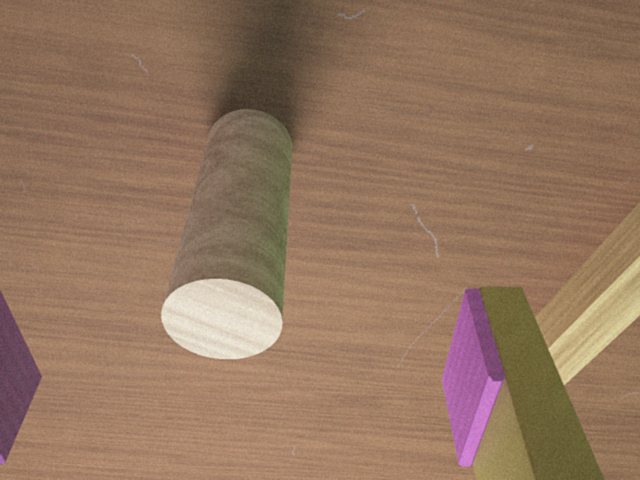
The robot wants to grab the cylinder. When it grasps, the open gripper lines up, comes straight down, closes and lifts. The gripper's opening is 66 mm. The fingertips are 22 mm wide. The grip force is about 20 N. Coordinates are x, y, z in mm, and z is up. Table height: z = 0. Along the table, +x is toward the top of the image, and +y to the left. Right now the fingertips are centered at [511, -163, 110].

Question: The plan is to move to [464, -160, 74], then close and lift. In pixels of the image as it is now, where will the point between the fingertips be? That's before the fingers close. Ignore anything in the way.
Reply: [255, 345]

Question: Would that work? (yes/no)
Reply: yes

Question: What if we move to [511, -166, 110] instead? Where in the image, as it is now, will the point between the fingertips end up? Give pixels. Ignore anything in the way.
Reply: [259, 333]

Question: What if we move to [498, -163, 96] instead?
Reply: [252, 321]
